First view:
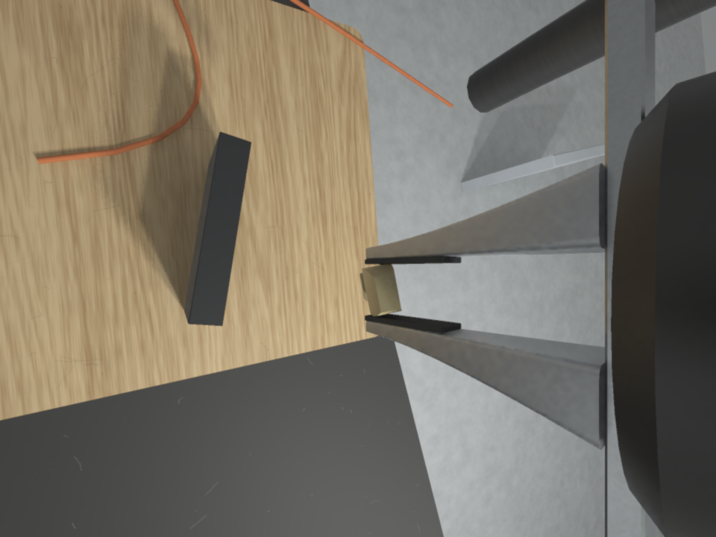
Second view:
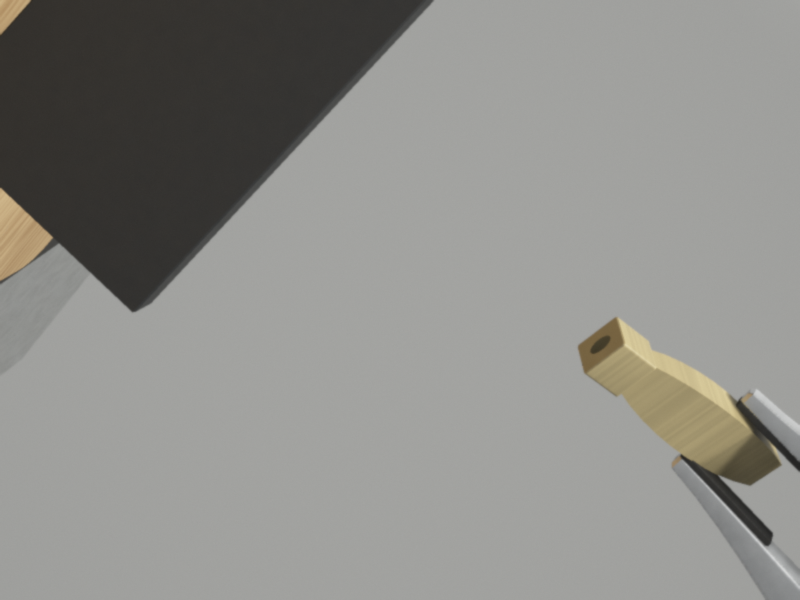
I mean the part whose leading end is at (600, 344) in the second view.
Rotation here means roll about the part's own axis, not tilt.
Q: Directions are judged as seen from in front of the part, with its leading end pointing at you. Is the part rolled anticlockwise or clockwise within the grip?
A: Clockwise
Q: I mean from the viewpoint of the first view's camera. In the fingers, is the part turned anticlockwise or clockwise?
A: Anticlockwise
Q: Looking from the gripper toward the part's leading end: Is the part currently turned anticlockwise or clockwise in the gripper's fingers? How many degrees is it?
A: Anticlockwise, 11°
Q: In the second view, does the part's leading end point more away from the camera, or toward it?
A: Toward
